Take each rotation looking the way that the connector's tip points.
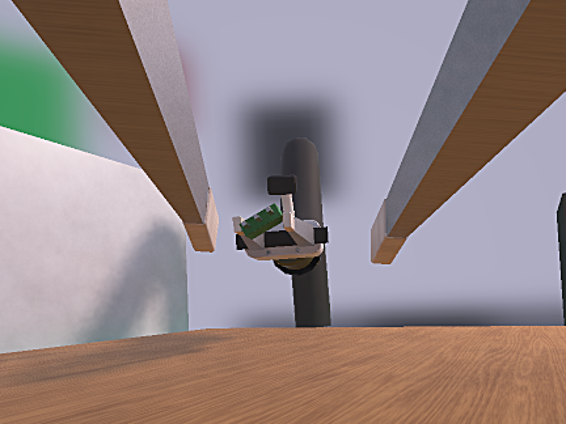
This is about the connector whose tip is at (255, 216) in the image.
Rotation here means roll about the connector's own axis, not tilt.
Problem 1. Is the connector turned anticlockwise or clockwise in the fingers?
clockwise
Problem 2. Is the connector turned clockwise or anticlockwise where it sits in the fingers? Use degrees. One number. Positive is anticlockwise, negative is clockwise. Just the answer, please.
-25
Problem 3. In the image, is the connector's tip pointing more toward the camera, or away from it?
toward
